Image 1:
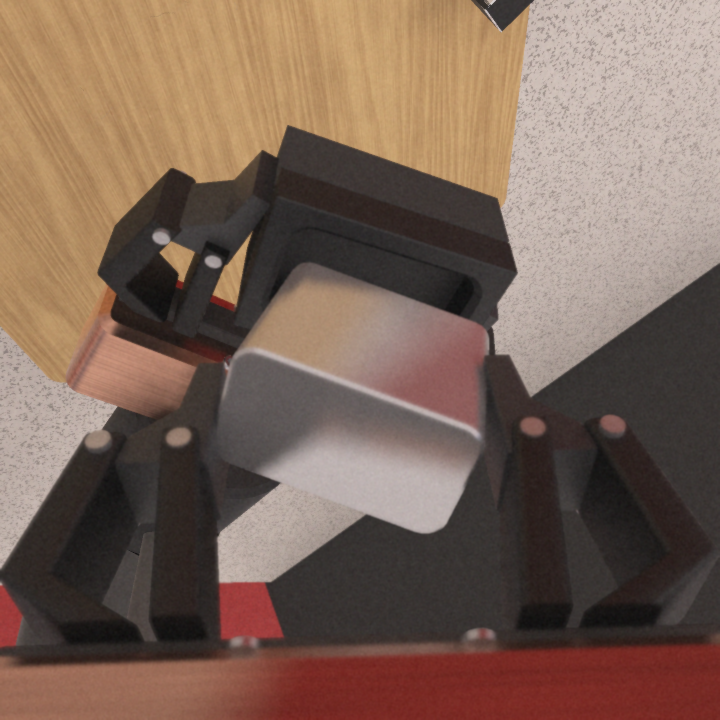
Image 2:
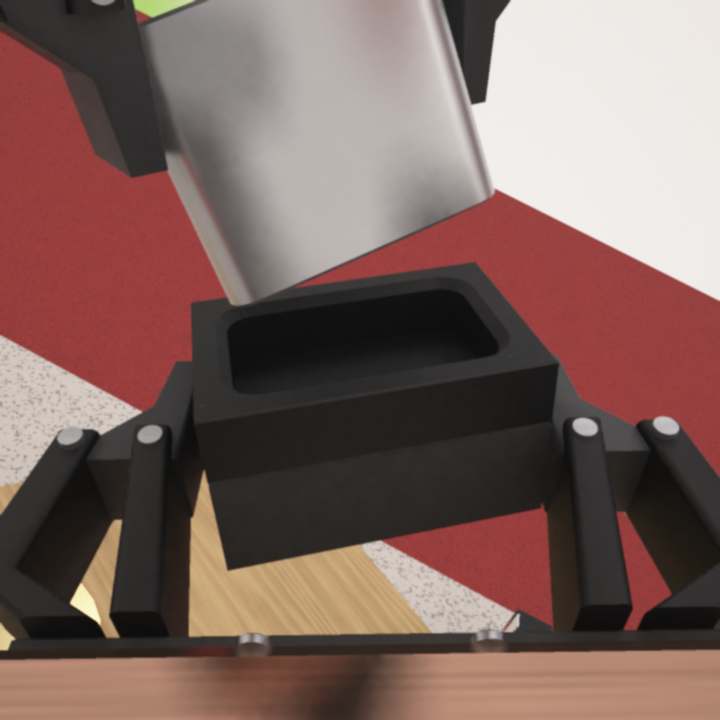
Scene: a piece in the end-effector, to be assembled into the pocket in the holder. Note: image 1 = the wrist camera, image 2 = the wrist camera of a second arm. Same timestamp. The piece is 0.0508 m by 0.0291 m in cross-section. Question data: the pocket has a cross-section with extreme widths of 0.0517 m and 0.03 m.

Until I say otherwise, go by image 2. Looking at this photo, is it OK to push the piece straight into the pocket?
No. Tilt the piece's tail end 17 degrees right and 7 degrees toward the camera, pivoting on its leading end. Roll it 5 degrees clockwise, as seen from its tail end. Shift the piece 2 mm toward the camera. Then push it straight in.

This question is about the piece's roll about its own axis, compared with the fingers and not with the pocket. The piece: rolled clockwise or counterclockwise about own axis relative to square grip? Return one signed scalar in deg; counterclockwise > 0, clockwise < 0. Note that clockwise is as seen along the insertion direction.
-19
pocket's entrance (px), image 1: (371, 300)
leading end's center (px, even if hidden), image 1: (377, 341)
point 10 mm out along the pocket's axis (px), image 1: (371, 325)
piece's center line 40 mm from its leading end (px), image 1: (346, 433)
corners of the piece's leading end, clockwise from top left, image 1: (298, 259), (492, 330), (450, 418), (271, 352)
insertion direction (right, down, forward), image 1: [-0.01, -0.70, 0.71]
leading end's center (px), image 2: (352, 237)
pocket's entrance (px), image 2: (357, 328)
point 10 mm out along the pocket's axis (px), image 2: (355, 283)
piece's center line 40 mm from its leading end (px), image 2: (267, 15)
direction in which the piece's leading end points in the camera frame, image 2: [0.34, 0.84, 0.42]
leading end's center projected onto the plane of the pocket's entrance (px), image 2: (357, 322)
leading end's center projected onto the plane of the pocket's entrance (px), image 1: (375, 294)
